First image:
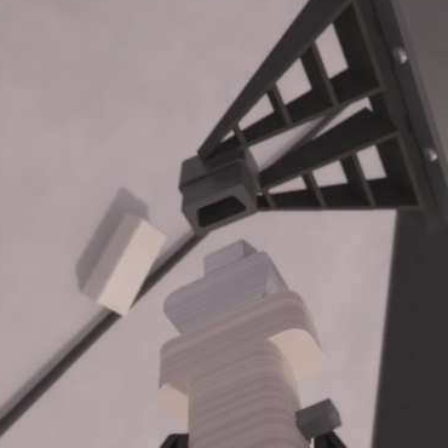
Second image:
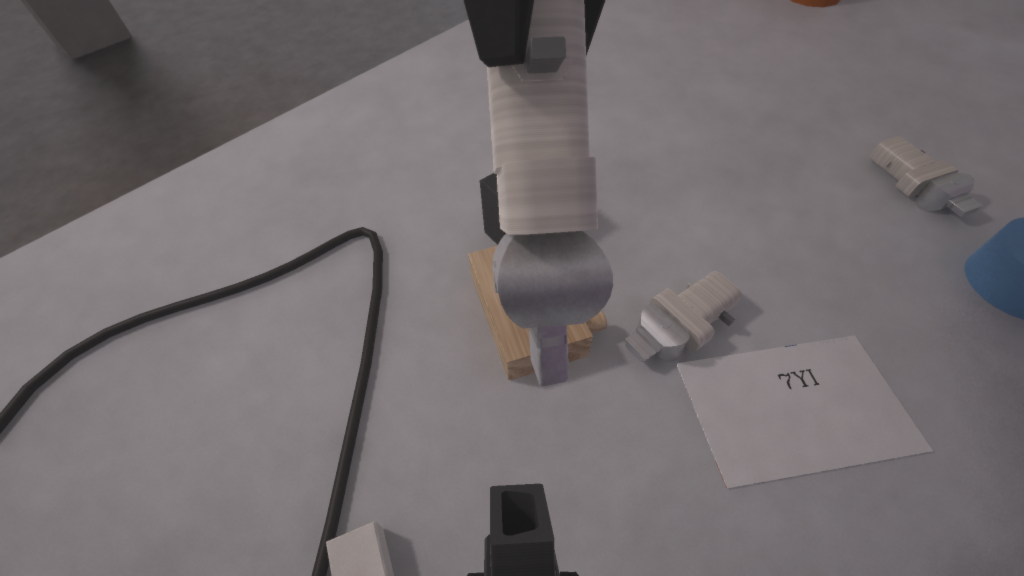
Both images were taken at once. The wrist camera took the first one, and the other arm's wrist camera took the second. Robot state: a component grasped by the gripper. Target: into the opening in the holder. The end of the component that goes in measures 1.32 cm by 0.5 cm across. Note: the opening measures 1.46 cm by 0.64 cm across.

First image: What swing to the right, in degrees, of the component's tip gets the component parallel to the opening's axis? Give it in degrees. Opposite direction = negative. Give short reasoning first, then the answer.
Tip at (227,254)
30 mm back along its center line: (239,362)
If it were straight, that would be at (228,362)
The difference has a component of 11.0 px to the right
At about 5.47 px/mm, that's 11.0 / 5.47 = 2.0 mm
Its tail end leans asin(2.0 / 30) = 4° that way, so its tip points to the left
Answer: 4
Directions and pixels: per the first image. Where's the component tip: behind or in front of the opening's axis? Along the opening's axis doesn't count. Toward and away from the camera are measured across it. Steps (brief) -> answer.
The first image: tip at (227,254), opening at (219,210)
The second image: tip at (549,372), opening at (519,510)
Let g be the gap along the axis, d the offset away from the first image's camera, and s the offset to the right in the first image
s ≈ 2.1 mm
In the first image it looks 9.8 mm out along the axis: 0.58 g + 0.81 d - 0.01 s = 9.8
In the second image it looks 20.9 mm out along the axis: 0.86 g + 0.2 d - 0.47 s = 20.9
Solving: g = 27.2 mm, d = -7.3 mm
Answer: In front
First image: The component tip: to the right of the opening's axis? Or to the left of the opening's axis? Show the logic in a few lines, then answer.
Tip at (227,254), opening at (219,210)
Gap along the axis ≈ 27.2 mm
Pushed straight in, it lands at (227,188)
Its miss has a component of 7.7 px to the right
Scale that way ≈ 3.65 px/mm
Offset = 7.7 / 3.65 = 2.1 mm
Answer: Right
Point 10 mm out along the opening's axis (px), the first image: (219,233)
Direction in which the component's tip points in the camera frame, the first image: [-0.10, -0.42, 0.90]
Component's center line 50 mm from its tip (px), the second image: (532,54)
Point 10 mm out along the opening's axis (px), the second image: (517,458)
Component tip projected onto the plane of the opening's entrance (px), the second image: (553,525)
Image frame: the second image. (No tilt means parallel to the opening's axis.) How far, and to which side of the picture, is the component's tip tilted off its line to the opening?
2° to the right
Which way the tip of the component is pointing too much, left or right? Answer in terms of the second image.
It points too much to the right.
